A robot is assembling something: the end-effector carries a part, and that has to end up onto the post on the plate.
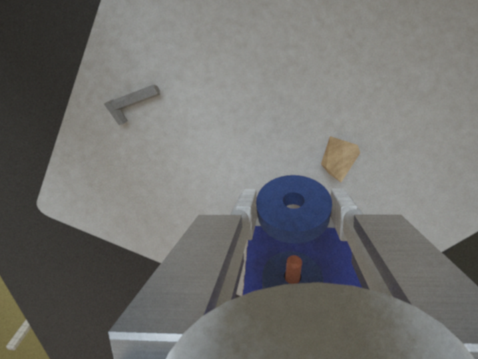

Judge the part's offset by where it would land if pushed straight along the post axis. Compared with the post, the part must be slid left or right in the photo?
Right

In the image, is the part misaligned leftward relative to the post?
Yes

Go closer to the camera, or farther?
Closer.

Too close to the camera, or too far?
Too far.

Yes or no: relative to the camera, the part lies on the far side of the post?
Yes

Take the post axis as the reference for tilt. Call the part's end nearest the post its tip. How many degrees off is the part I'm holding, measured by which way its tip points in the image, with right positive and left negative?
3°

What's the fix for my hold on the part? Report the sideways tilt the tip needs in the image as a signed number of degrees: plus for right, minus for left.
-3°

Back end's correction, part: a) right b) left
a

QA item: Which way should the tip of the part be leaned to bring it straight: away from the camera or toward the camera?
The tip should be leaned 7° toward the camera.

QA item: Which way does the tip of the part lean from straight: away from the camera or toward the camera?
The tip leans 7° away from the camera.

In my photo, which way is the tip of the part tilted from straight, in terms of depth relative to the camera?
Away from the camera
